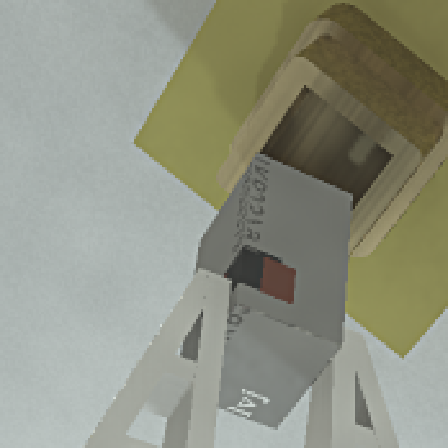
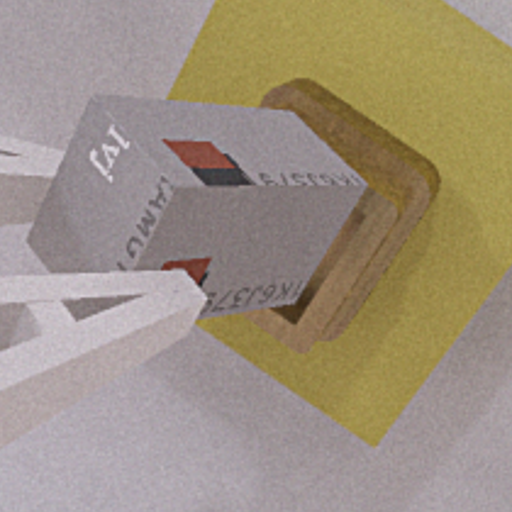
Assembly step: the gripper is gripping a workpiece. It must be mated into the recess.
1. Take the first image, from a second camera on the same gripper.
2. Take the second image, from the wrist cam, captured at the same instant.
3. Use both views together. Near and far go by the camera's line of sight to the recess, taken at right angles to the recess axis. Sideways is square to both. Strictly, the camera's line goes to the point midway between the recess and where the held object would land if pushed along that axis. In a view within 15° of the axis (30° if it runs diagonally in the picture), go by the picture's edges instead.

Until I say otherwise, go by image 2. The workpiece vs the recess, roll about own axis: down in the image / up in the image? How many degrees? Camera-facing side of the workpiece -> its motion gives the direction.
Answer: 1 degree up
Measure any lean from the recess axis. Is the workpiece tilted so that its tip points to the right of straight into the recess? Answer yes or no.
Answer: yes
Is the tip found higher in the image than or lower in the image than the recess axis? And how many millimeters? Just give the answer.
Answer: 5.5 mm higher
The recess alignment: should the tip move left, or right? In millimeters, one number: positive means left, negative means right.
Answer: 3.6
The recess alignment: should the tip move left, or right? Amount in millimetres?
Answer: 3.6 mm left
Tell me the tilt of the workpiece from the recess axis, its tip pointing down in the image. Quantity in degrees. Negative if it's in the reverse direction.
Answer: 13
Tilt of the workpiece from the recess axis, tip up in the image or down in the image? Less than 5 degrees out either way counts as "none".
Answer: Down
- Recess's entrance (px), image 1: (315, 168)
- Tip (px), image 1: (275, 217)
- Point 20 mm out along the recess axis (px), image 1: (244, 238)
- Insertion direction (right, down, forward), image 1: [0.35, -0.48, 0.80]
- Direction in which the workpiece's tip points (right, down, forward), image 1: [0.00, -0.70, 0.72]
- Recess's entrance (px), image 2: (281, 238)
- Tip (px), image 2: (294, 207)
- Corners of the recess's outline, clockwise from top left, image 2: (266, 146), (366, 215), (295, 326), (201, 261)
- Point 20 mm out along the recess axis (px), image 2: (207, 302)
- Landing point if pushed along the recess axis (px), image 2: (308, 196)
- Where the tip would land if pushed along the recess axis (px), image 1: (290, 201)
